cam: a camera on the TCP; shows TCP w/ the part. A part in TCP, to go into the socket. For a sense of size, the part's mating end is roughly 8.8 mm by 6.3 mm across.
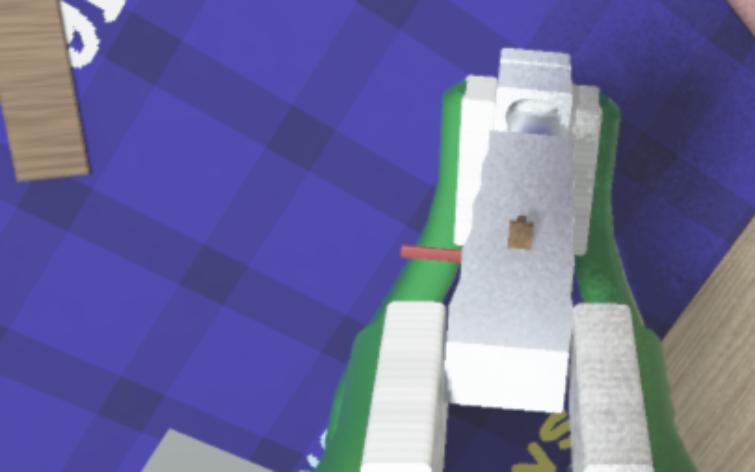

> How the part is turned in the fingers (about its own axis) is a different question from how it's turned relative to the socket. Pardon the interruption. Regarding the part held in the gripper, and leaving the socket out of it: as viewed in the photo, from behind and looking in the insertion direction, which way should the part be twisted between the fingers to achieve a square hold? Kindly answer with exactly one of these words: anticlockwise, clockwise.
anticlockwise
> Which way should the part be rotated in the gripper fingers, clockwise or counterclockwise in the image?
Counterclockwise
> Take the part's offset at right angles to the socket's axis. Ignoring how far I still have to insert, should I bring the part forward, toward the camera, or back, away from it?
I should bring it back.
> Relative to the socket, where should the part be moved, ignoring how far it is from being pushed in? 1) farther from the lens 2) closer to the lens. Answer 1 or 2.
1
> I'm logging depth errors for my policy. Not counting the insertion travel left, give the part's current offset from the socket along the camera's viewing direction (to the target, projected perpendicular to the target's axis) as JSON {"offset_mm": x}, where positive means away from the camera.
{"offset_mm": -1.8}
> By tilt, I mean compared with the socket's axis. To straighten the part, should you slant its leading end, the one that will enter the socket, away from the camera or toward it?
toward
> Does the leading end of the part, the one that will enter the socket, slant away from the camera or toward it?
away
